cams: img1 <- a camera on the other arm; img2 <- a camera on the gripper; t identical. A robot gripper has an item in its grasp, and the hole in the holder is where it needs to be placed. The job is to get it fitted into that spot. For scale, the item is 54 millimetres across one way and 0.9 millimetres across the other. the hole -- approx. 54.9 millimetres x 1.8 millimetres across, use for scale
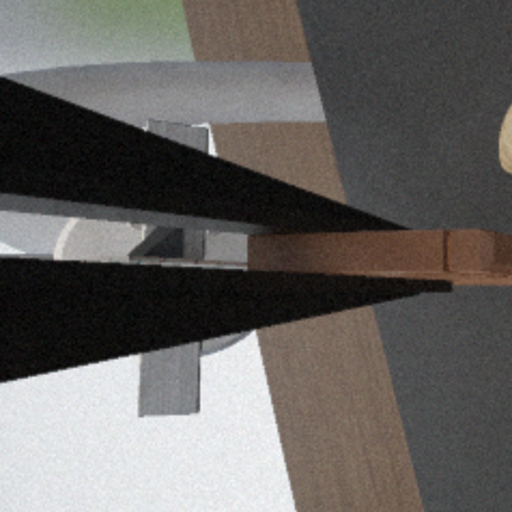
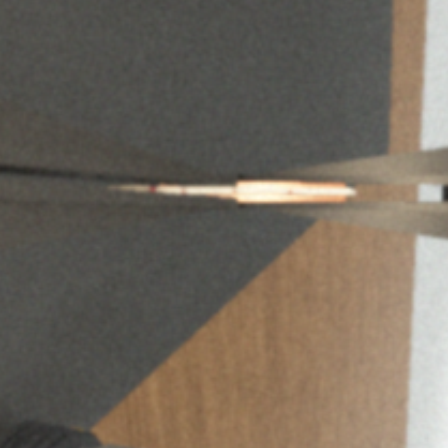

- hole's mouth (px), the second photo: (257, 191)
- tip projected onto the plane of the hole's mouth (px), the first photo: (369, 265)

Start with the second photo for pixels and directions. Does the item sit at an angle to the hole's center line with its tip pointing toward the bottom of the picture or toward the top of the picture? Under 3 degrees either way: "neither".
neither
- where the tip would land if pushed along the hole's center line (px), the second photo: (257, 191)
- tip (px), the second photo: (266, 191)
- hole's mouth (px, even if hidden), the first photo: (369, 265)
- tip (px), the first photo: (282, 266)
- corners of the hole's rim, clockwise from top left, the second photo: (169, 188), (337, 189), (337, 194), (170, 193)
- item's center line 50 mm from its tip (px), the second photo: (234, 191)
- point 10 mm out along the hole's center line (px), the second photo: (261, 191)
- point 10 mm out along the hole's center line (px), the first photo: (327, 265)

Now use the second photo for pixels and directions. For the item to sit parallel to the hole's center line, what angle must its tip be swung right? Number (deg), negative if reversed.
-15

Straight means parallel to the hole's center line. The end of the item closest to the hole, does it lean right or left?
It leans right.
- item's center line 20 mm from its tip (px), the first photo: (228, 268)
